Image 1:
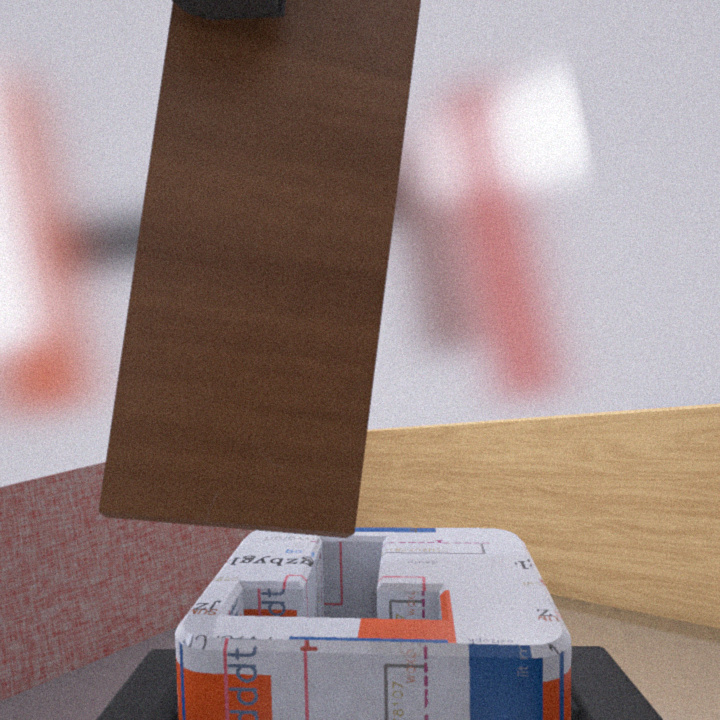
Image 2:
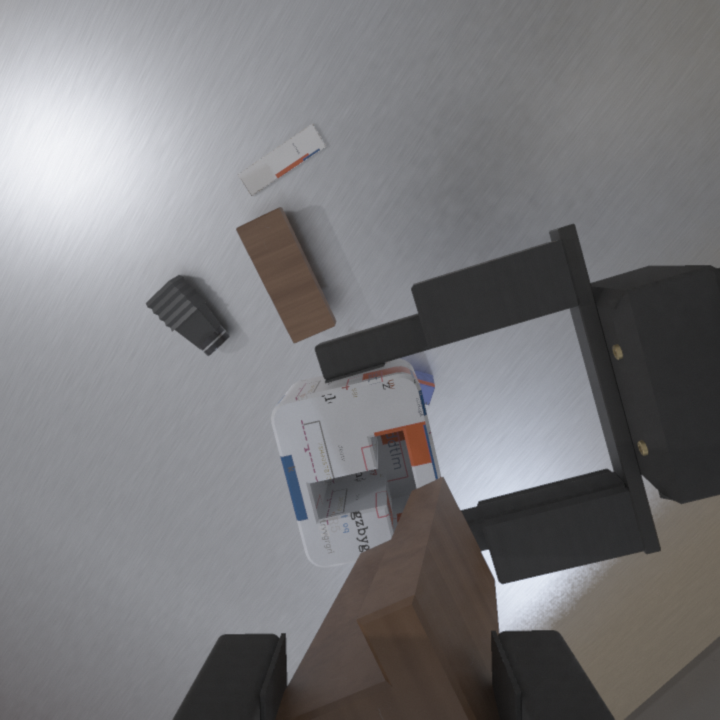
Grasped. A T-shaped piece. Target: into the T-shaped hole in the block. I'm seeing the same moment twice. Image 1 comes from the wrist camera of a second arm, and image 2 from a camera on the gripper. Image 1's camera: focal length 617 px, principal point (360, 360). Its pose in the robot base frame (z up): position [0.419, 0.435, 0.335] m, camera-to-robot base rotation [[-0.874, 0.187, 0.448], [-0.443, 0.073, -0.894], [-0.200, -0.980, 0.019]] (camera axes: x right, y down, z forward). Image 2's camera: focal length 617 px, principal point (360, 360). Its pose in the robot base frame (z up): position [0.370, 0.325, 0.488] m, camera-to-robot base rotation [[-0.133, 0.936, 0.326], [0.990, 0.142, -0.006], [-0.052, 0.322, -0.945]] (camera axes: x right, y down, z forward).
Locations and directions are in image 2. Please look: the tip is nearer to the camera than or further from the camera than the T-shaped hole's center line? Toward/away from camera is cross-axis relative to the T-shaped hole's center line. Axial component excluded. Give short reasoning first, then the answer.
Image 2: tip at (418, 548), T-shaped hole at (364, 491)
Image 1: tip at (233, 504), T-shaped hole at (343, 570)
Let g be the gap along the axis, d the offset away from image 2's camera, and s the offset to the right in image 2
s ≈ 17.4 mm
In image 2 it looks 16.9 mm out along the axis: 0.33 g + 0.94 d - 0.11 s = 16.9
In image 1 it looks 11.3 mm out along the axis: 0.92 g + 0.11 d - 0.37 s = 11.3
Solving: g = 17.6 mm, d = 13.8 mm
Answer: Further

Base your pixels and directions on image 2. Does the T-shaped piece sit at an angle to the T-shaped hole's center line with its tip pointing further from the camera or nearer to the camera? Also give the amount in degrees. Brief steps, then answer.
If it were straight, the T-shaped piece would be seen about 25° from end-on
It's seen about 19° from end-on
Its tail end leans 25 - 19 = 6° nearer to the camera, so its tip points further from the camera
Answer: 6° further

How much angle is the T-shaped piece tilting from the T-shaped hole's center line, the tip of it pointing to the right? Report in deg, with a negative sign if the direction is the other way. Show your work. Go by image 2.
Tip at (418, 548)
50 mm back along its center line: (400, 615)
If it were straight, that would be at (432, 637)
The difference has a component of 30.6 px to the left
At about 4.1 px/mm, that's 30.6 / 4.1 = 7.5 mm
Its tail end leans asin(7.5 / 50) = 9° that way, so its tip points to the right
Answer: 9

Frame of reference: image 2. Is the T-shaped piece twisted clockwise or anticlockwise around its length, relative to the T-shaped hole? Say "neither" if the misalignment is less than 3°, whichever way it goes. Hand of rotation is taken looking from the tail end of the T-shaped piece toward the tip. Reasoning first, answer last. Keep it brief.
Across its tip, its midline runs from (372, 569) to (466, 527)
Matched to the T-shaped hole, that would run from (368, 557) to (470, 540)
So it's rolled about 14° anticlockwise
Answer: Anticlockwise
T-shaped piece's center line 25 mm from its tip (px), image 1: (253, 359)
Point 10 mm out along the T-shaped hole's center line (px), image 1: (342, 519)
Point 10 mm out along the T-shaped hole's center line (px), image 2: (363, 501)
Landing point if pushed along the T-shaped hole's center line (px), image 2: (415, 527)
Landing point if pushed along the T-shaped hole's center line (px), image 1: (237, 603)

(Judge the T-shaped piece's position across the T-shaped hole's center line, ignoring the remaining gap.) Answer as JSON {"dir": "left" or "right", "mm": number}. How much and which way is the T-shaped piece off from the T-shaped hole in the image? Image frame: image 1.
{"dir": "left", "mm": 19.4}

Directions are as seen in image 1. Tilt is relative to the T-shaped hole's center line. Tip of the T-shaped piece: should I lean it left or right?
Right.
